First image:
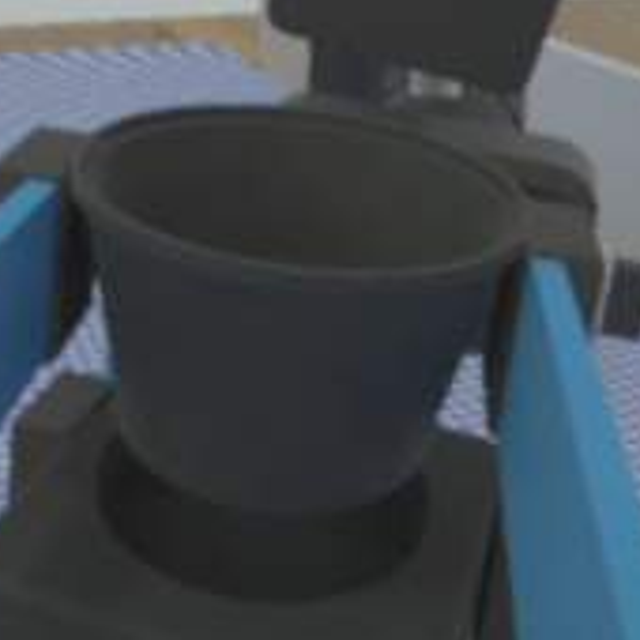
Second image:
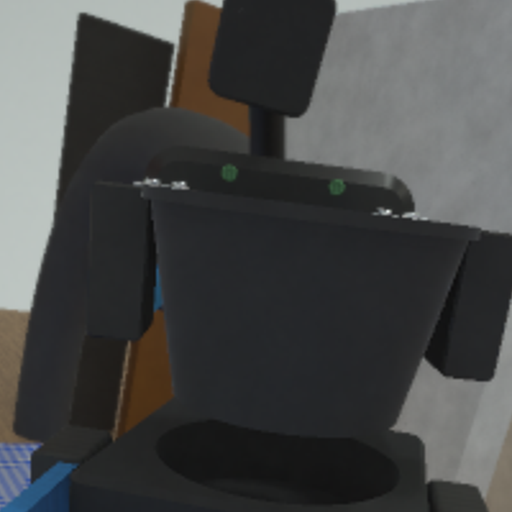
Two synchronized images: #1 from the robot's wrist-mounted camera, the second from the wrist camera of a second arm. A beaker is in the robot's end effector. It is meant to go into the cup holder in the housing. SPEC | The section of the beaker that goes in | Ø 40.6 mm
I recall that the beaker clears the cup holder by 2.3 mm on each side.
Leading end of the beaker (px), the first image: (273, 412)
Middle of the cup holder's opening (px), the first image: (264, 480)
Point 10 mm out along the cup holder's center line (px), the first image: (272, 415)
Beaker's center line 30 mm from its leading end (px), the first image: (300, 202)
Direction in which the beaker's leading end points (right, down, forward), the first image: [-0.13, 0.95, 0.29]
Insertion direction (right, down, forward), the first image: [-0.13, 0.95, 0.29]
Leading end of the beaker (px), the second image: (285, 401)
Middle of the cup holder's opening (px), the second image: (278, 455)
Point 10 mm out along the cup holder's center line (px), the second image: (285, 403)
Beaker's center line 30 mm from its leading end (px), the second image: (308, 229)
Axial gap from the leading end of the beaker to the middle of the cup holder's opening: 10.5 mm
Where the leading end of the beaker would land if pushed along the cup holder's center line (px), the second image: (278, 455)
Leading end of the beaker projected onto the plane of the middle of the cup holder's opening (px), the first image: (264, 480)
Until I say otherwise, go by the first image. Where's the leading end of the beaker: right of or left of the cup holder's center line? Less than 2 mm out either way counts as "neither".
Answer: neither
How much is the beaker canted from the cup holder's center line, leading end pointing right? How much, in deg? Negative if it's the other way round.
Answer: 0.0
